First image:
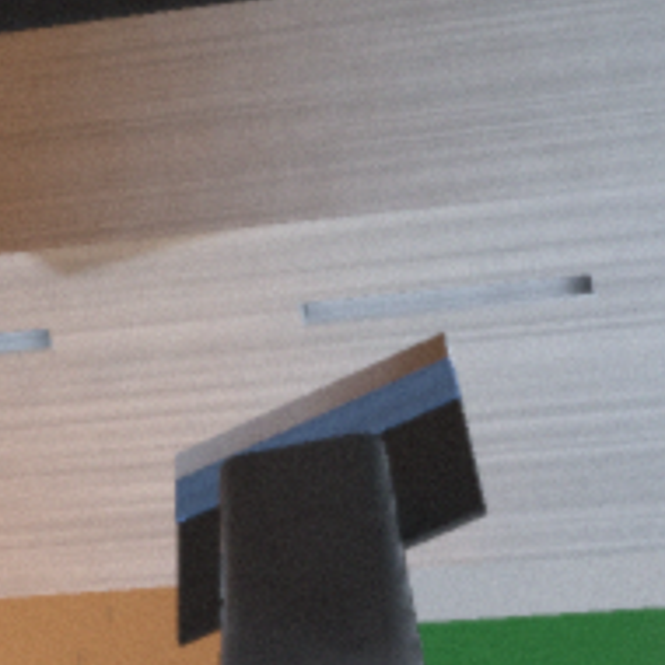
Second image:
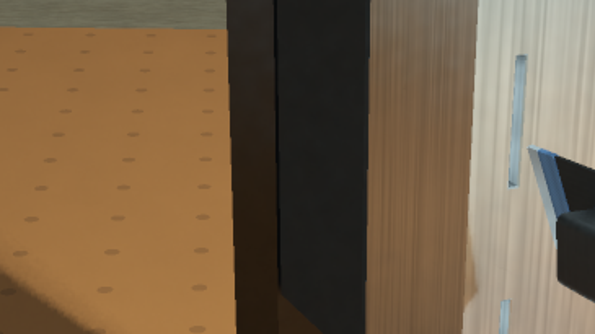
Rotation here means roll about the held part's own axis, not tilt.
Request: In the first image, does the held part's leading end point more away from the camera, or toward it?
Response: Away
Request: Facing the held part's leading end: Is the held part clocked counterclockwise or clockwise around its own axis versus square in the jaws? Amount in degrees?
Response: Clockwise, 15°
